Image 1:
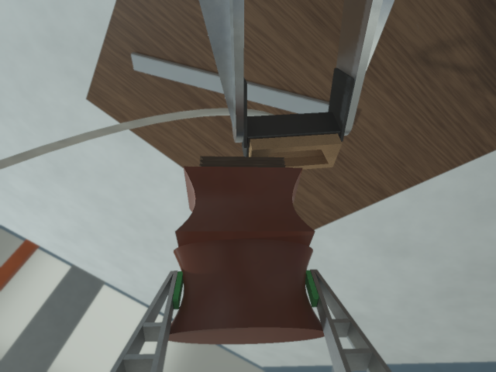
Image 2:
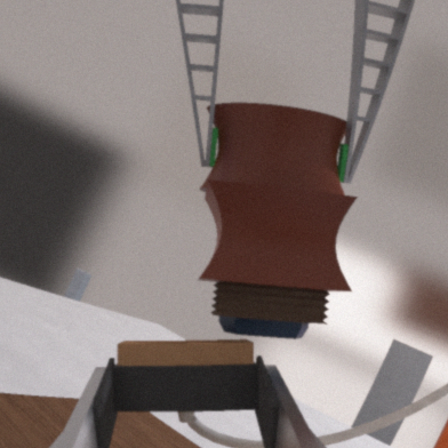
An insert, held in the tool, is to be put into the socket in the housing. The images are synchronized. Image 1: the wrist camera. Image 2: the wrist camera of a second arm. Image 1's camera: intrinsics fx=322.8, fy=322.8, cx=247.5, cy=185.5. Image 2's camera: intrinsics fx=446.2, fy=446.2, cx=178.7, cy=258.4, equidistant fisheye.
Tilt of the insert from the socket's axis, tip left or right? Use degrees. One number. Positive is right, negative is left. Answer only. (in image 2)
-6.4
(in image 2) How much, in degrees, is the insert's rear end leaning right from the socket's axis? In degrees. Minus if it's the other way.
6.4
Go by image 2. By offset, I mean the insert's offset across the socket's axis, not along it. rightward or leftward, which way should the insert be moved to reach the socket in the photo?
leftward
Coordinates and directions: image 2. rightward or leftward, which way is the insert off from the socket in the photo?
rightward
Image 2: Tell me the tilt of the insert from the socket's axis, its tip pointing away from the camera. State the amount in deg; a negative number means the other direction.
2.2
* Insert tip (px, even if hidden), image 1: x=241, y=161
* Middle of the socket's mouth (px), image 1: x=294, y=159
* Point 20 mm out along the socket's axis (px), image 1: x=303, y=188
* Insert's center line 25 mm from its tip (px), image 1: x=242, y=200
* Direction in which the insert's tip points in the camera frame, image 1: [-0.03, -0.77, 0.64]
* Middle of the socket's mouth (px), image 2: x=185, y=341
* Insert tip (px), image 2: x=265, y=336
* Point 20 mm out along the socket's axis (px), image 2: x=184, y=287
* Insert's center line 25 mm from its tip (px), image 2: x=271, y=268
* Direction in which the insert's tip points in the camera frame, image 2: [-0.09, 0.99, -0.07]
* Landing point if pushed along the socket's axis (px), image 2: x=265, y=340
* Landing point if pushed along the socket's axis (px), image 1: x=241, y=159
